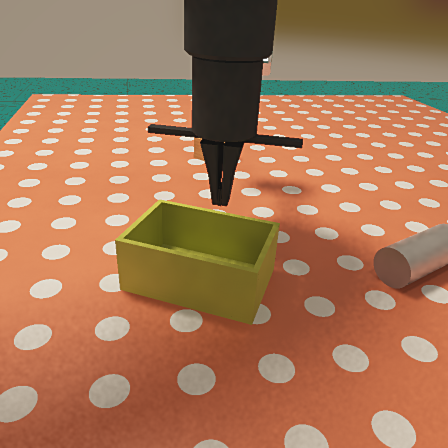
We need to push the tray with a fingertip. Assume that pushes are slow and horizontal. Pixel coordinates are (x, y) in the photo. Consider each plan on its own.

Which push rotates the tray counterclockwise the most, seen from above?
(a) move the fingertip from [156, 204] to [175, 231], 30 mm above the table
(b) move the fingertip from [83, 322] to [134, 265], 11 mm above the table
(a)
